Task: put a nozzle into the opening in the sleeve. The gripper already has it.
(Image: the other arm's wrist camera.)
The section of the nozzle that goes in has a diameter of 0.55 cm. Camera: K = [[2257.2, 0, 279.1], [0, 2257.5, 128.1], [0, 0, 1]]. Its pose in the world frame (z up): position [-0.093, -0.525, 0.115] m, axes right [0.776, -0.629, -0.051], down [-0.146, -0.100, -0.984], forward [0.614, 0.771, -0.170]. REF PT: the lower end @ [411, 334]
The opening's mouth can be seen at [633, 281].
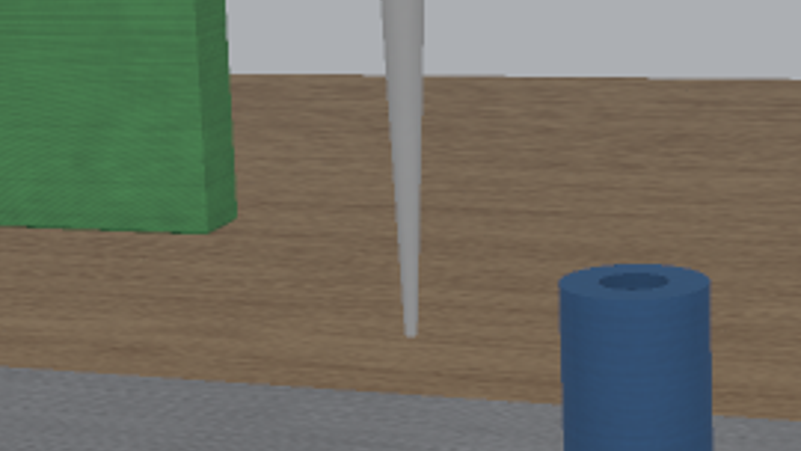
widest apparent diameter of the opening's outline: 71 px
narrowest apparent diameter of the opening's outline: 17 px
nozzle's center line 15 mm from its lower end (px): [406, 173]
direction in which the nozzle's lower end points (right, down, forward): [0.04, 0.97, 0.23]
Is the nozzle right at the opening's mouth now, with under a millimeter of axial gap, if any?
yes
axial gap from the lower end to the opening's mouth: 0 mm
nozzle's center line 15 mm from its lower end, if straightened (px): [404, 170]
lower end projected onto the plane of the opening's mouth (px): [411, 336]
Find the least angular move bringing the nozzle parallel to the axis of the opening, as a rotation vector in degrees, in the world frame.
[-3, 2, 0]
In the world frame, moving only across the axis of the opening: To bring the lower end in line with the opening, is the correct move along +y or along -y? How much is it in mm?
2 mm -y
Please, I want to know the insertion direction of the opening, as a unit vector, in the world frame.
[0.00, 0.00, -1.00]
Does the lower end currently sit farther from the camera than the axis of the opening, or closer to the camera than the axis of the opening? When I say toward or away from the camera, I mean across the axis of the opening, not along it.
closer
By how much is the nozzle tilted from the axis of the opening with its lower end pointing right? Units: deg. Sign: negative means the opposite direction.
-1
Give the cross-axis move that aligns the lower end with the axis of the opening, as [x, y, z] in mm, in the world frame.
[27.7, -1.6, 0.0]
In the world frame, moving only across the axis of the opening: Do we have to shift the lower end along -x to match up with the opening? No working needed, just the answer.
no
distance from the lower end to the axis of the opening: 28 mm
